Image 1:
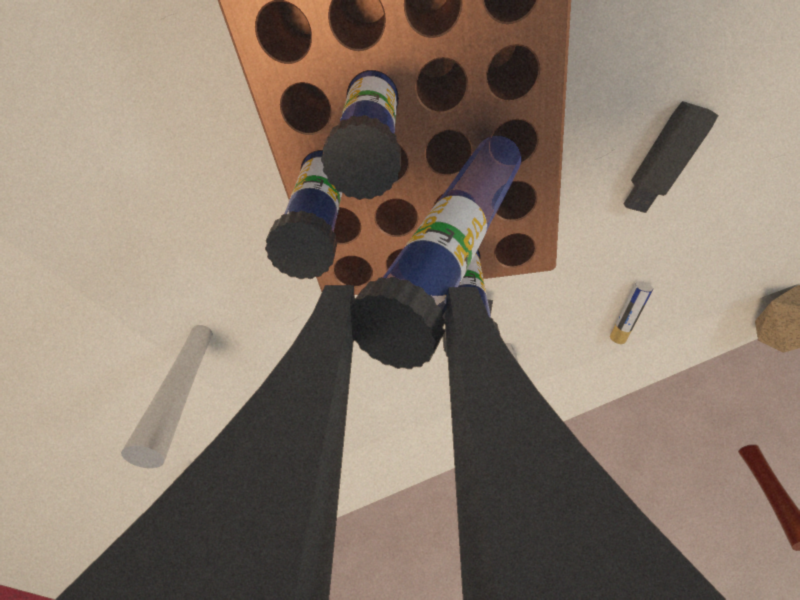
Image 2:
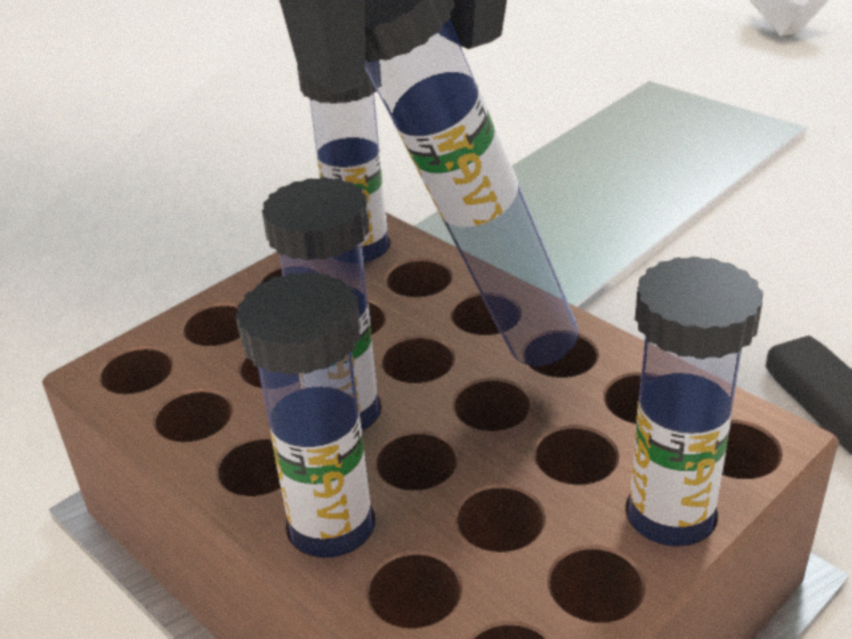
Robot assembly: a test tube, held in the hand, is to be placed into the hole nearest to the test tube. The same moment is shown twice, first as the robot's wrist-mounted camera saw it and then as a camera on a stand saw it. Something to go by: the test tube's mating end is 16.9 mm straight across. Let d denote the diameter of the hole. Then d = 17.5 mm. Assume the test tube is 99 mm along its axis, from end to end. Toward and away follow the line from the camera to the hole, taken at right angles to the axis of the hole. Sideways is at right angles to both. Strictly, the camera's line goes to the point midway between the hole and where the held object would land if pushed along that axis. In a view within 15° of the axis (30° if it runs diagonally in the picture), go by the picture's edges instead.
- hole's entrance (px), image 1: (513, 143)
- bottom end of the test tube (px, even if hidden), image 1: (498, 158)
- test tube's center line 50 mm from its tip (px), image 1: (457, 224)
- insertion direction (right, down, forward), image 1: [0.00, -0.65, 0.76]
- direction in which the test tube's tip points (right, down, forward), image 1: [0.38, -0.60, 0.70]
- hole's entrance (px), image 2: (560, 353)
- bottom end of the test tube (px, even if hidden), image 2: (543, 338)
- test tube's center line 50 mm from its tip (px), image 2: (476, 192)
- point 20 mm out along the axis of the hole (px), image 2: (562, 286)
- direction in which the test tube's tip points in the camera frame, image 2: [0.35, 0.60, 0.72]
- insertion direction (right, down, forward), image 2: [0.05, 0.80, 0.60]
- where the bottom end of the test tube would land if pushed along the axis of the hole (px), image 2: (543, 368)
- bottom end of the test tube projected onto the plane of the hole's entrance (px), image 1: (494, 148)
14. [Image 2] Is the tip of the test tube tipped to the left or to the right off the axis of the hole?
right
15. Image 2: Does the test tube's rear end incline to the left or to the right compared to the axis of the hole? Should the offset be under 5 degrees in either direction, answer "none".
left
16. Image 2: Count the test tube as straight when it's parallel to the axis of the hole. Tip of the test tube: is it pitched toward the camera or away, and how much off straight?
Away, 15°
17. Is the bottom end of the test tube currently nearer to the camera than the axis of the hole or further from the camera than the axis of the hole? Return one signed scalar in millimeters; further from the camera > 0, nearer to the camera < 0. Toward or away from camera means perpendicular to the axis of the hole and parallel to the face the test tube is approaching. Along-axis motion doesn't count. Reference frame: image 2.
-6.0
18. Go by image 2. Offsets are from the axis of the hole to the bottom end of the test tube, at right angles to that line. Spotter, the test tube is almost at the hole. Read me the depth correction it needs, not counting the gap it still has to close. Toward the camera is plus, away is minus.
-6.0 mm
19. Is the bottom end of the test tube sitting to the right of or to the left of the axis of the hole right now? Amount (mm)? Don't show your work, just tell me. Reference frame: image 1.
left, 7.0 mm
